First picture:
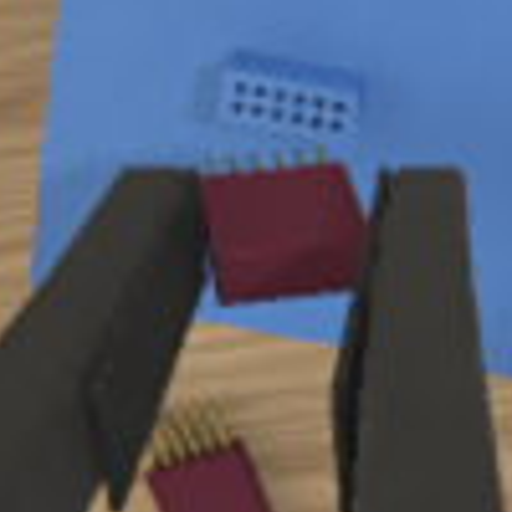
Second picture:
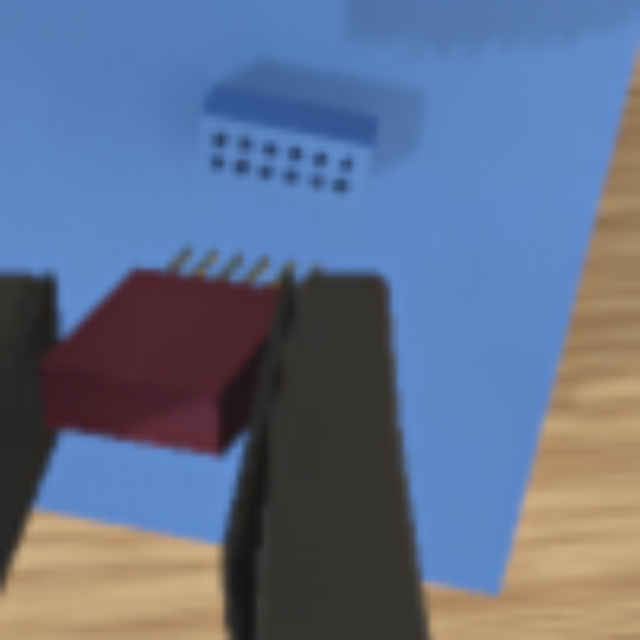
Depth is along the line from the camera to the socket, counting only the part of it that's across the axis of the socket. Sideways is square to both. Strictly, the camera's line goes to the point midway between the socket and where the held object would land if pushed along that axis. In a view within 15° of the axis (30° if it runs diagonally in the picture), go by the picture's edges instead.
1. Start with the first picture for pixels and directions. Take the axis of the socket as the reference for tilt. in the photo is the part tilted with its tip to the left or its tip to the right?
left

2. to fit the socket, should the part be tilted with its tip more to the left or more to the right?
right

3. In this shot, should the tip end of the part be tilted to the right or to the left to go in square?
It should be tilted to the right.

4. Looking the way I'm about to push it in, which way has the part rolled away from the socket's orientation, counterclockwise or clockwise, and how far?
Counterclockwise, 12°.

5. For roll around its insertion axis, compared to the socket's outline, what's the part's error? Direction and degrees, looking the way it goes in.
Counterclockwise 12°

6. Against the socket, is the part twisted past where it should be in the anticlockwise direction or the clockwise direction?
anticlockwise
